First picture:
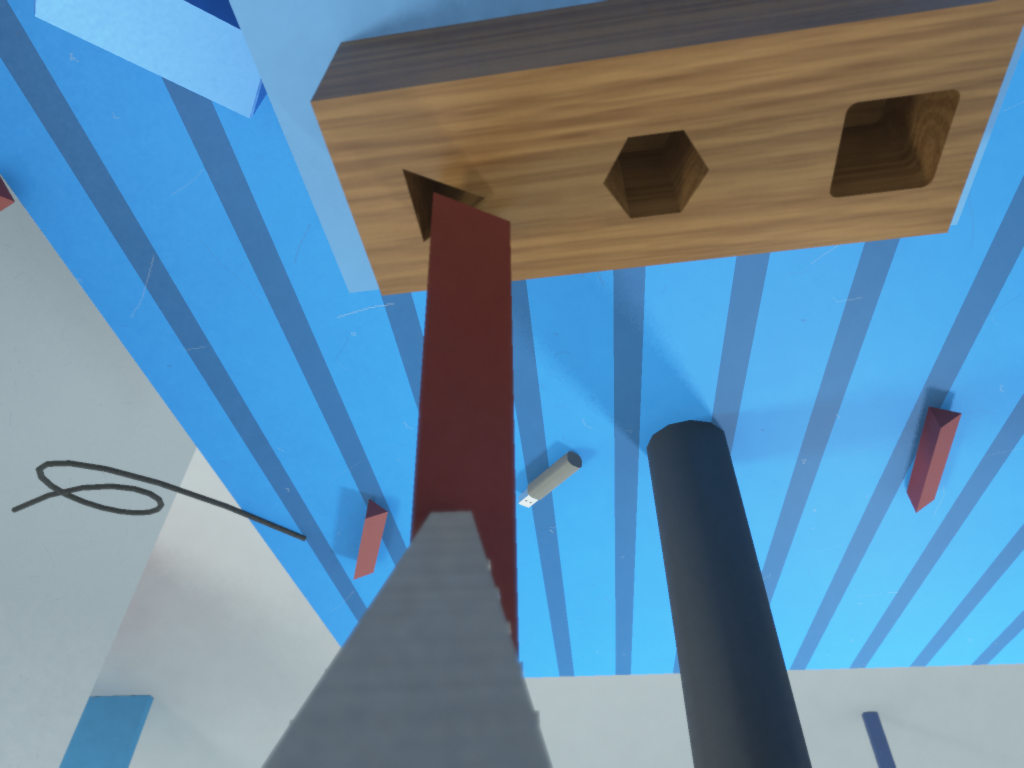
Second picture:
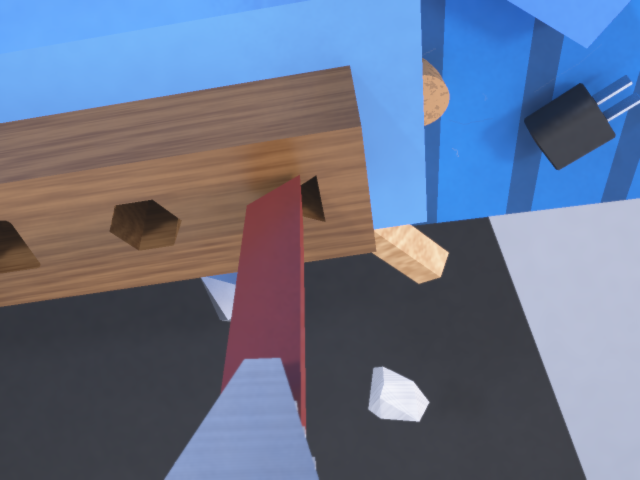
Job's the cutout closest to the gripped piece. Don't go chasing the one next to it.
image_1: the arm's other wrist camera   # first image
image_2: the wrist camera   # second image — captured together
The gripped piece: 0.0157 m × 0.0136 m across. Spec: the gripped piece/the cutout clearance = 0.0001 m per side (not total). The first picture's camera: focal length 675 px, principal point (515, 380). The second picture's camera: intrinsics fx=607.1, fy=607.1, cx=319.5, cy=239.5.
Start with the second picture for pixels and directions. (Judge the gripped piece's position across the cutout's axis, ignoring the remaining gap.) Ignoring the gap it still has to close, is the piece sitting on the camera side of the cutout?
Yes
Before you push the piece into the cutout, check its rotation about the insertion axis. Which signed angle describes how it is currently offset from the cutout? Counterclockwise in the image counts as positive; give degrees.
-7°
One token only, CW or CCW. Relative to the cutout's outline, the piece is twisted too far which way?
CW
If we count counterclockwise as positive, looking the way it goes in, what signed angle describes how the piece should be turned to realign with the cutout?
7°
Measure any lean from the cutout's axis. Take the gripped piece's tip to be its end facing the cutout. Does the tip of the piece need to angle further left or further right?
Further left
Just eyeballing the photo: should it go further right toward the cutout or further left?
It should go further right.
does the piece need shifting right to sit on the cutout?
yes
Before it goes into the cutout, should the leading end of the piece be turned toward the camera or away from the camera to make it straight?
toward
